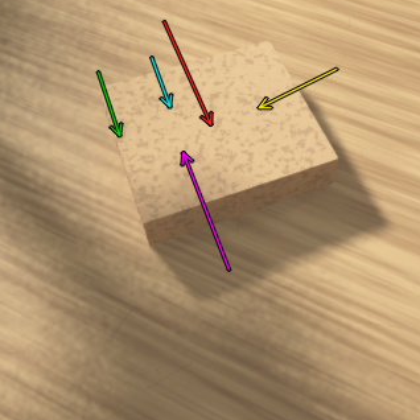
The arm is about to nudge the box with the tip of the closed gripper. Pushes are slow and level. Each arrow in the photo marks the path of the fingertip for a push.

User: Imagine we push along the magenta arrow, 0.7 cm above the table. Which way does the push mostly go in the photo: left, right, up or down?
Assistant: up

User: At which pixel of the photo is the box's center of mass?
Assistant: (214, 135)

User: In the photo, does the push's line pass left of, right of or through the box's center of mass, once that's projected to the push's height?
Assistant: Left of it

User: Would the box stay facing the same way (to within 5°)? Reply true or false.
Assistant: false
